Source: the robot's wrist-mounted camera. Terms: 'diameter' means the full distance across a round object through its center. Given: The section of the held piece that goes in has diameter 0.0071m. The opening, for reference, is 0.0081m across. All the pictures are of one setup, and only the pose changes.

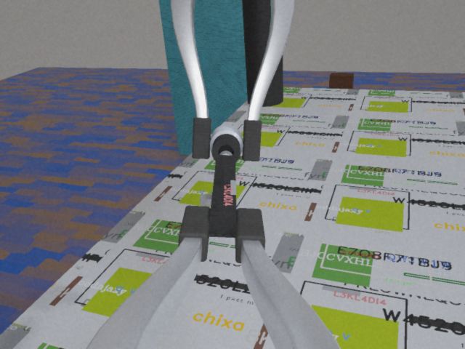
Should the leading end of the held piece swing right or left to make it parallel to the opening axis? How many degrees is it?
0.0 degrees

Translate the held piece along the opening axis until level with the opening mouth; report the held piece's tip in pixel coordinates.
[226, 152]

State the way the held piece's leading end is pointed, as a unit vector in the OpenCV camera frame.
[0.01, -0.35, 0.94]

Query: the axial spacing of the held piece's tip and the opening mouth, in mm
8.2

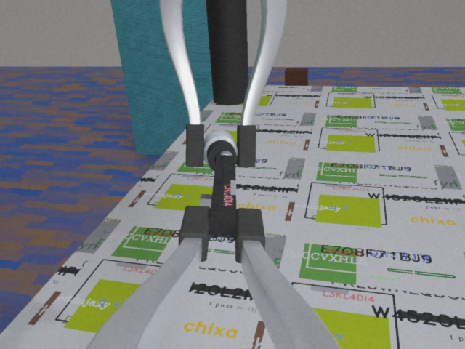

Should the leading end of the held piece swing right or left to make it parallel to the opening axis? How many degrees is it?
5.7 degrees left

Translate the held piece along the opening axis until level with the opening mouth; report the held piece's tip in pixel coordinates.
[225, 157]

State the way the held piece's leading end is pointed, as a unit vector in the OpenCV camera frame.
[0.01, -0.35, 0.94]

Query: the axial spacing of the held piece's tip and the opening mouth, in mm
0.5

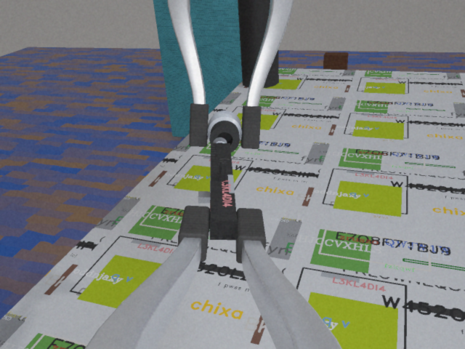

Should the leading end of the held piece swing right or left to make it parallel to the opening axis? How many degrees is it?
1.6 degrees right

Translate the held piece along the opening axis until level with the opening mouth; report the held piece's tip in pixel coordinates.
[220, 141]

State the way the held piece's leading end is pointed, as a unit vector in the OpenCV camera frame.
[-0.03, -0.45, 0.89]

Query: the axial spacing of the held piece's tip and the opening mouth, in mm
3.2

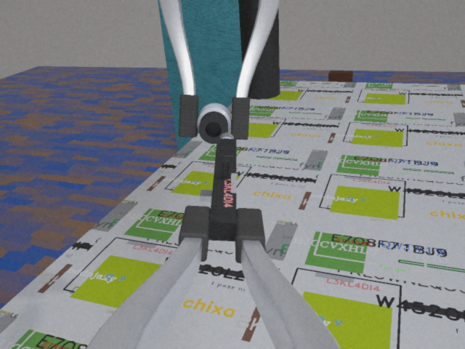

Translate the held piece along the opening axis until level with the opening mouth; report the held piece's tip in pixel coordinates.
[227, 134]

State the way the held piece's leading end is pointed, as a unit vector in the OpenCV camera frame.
[0.02, -0.49, 0.87]

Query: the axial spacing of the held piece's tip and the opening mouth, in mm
7.7

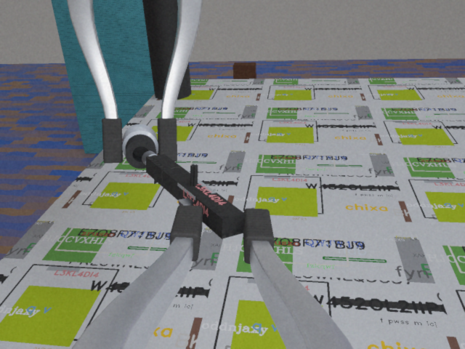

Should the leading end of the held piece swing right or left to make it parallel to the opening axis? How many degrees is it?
20.4 degrees right

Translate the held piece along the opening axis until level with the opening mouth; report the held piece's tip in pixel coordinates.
[148, 154]

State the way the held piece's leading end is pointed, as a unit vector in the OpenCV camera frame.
[-0.53, -0.34, 0.77]

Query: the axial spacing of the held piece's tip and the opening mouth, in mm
4.2

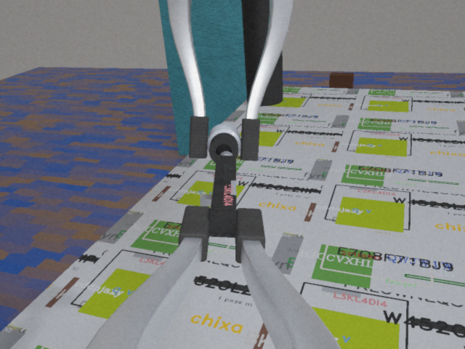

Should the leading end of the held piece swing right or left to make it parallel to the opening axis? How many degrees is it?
0.2 degrees left

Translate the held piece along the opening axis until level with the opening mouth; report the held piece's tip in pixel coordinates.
[226, 155]

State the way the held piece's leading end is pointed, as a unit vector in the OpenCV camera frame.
[0.01, -0.35, 0.94]

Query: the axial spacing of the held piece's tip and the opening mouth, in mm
3.8

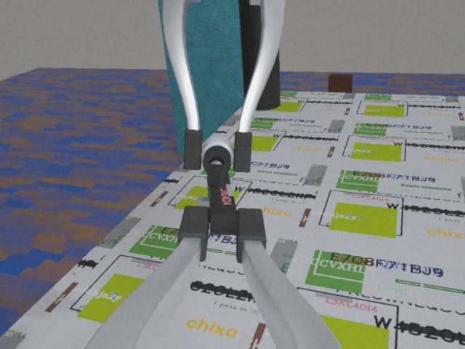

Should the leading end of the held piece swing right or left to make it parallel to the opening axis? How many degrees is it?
3.6 degrees right

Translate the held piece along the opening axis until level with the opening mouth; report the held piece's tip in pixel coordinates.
[216, 161]

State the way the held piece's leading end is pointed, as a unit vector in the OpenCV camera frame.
[-0.07, -0.27, 0.96]

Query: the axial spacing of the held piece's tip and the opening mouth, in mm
9.6

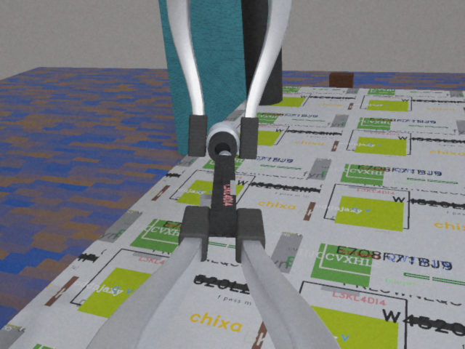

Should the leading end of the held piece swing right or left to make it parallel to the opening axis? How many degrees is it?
0.4 degrees right

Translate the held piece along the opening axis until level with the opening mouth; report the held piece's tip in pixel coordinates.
[225, 154]

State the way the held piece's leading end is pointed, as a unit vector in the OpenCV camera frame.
[0.00, -0.35, 0.94]

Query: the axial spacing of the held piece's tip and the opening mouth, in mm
4.4
